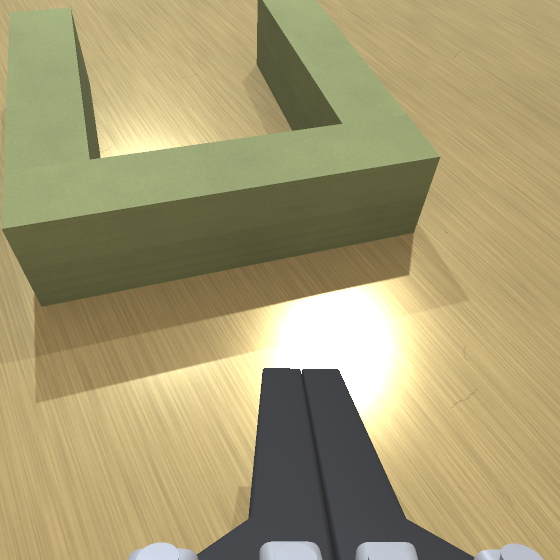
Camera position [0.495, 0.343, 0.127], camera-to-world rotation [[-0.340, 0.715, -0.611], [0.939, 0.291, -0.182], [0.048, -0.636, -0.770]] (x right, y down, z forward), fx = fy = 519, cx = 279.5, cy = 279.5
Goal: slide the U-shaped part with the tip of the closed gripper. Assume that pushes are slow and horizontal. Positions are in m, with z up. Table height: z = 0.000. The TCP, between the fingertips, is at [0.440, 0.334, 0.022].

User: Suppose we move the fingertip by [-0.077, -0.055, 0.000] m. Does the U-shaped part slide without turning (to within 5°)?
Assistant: Yes.
